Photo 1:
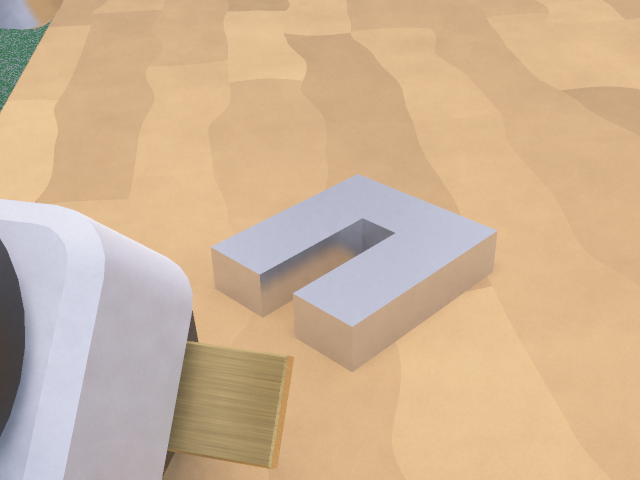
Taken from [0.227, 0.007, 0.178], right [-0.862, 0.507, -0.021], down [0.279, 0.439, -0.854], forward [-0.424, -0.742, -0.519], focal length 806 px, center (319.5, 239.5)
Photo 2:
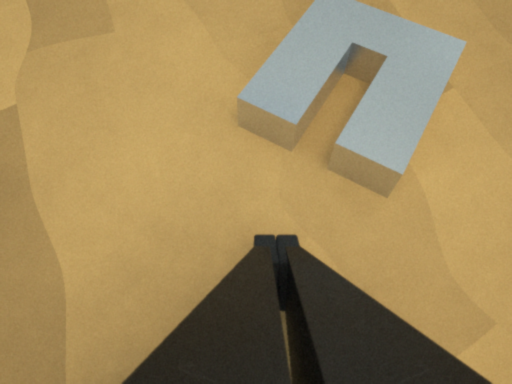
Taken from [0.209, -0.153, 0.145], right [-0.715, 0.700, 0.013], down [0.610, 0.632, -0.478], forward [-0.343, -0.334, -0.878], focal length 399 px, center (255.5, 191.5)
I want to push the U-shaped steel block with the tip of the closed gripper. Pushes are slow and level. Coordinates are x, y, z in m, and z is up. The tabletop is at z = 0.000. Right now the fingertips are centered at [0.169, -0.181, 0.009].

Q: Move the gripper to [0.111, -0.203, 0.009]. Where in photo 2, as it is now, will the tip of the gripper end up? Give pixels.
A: [333, 130]

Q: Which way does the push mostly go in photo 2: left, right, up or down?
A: up

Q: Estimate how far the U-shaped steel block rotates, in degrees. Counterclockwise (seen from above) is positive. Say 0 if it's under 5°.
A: 0

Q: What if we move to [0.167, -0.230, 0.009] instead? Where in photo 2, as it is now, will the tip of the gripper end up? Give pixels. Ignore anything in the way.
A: [192, 167]

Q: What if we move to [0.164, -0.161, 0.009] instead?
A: [327, 284]
